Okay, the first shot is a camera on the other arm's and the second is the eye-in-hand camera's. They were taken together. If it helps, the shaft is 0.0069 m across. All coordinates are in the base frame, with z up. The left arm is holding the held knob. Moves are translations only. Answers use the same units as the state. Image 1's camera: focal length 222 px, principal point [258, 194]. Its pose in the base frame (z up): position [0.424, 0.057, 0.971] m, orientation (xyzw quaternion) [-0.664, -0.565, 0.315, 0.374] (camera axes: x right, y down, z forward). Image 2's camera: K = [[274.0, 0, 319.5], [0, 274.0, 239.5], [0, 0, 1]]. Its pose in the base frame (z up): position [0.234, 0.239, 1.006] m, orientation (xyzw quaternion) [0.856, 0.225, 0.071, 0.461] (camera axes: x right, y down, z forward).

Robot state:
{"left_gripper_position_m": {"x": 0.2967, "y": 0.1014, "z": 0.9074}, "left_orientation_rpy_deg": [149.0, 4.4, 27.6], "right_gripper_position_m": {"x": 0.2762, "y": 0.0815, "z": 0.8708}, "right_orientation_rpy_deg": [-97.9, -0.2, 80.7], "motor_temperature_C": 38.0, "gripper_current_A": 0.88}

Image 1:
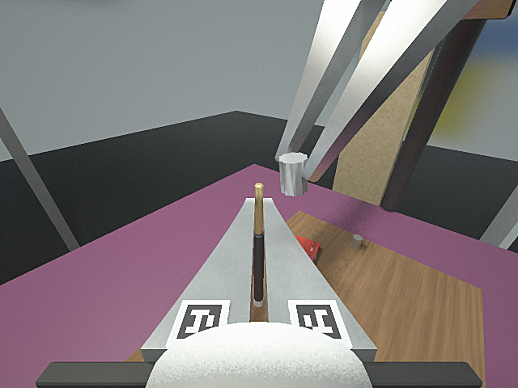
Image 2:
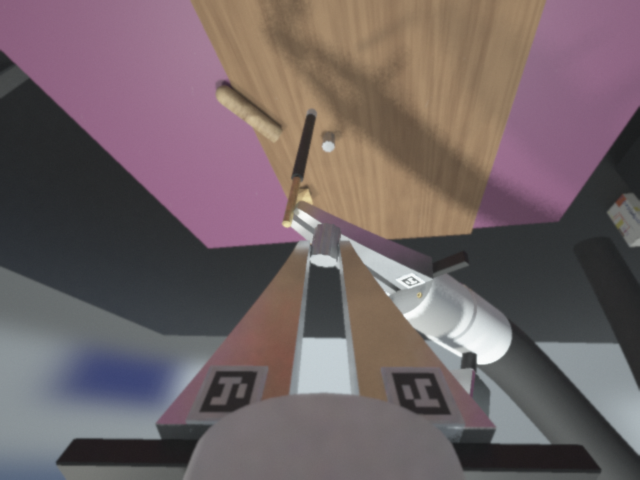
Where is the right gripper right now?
{"x": 0.2762, "y": 0.0815, "z": 0.8708}
